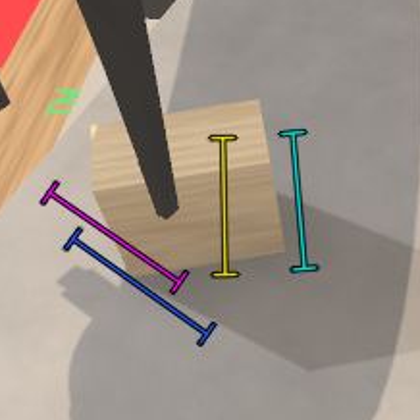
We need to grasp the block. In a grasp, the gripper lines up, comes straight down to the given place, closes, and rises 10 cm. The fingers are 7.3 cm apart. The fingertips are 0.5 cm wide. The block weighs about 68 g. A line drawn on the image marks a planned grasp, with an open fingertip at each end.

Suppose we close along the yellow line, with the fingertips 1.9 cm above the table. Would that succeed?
Yes
